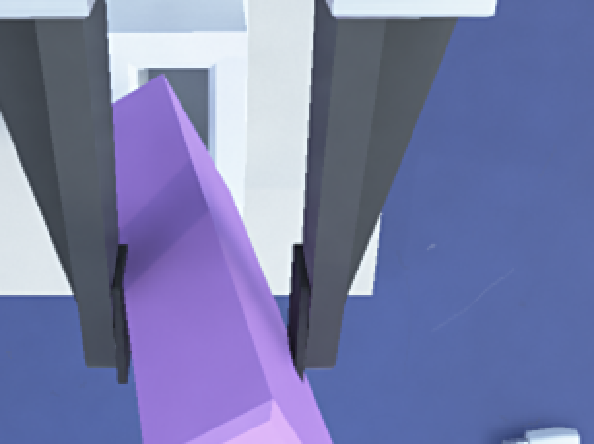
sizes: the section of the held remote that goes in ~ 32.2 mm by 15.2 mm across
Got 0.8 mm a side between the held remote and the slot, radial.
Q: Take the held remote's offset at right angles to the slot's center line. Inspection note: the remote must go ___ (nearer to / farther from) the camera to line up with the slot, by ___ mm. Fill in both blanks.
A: Farther from, 3.4 mm
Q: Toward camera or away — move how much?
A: 3.4 mm away from the camera.
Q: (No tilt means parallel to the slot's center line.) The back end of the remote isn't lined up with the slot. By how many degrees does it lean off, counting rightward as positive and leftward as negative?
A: +9°
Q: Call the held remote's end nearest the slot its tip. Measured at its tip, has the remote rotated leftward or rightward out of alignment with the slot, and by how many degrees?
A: Leftward, 9°
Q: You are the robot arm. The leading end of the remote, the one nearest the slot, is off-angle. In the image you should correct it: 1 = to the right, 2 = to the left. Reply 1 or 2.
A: 1
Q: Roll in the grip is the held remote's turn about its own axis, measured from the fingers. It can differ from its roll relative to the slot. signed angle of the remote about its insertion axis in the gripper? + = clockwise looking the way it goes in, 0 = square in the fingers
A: -28°
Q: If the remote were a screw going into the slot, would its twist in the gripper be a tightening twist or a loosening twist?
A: It would be a loosening twist of 28 degrees.
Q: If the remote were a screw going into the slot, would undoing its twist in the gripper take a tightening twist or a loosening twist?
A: It would take a tightening twist of 28 degrees.
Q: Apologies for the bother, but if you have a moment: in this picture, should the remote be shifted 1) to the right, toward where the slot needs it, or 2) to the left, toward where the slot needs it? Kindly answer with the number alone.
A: 1
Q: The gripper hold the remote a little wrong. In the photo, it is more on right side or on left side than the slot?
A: Left side
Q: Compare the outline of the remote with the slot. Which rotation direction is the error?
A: Counterclockwise
